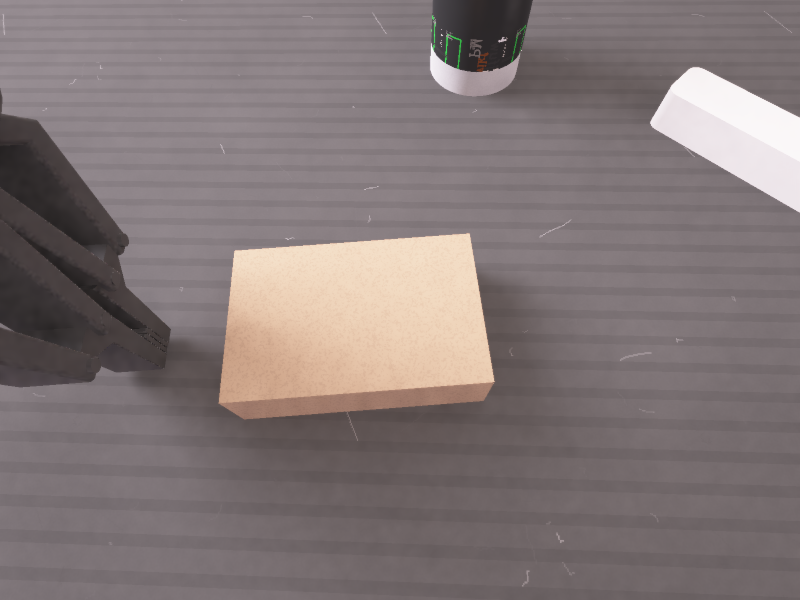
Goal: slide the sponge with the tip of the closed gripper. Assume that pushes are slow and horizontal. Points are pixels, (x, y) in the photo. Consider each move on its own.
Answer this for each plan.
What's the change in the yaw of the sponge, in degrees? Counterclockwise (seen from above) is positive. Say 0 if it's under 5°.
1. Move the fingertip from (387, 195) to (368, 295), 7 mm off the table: 0
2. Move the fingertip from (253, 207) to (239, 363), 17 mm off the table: 41
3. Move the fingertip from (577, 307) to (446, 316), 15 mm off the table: 0
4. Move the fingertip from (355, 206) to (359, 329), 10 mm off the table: 0
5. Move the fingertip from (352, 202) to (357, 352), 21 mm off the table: 0
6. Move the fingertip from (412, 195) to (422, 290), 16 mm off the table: -20
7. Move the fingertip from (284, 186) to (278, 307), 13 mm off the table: 22
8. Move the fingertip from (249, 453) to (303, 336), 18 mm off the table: -19
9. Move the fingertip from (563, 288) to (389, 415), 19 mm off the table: -34
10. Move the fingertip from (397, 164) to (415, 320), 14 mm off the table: -28
